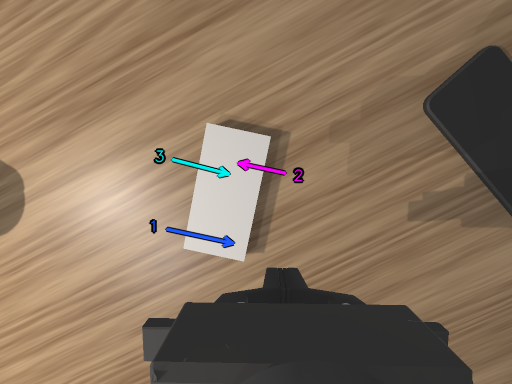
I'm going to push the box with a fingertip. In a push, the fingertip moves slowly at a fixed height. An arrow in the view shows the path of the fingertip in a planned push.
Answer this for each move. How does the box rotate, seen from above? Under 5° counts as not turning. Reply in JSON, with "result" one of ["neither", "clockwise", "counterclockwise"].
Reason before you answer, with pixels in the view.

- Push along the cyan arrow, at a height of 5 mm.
Center of mass: [227, 192]
Path: [173, 159] to [227, 173]
Looking along the push, its line passes 16 mm left of the center of mass.
Pushing on the left turns it clockwise.
Answer: {"result": "clockwise"}
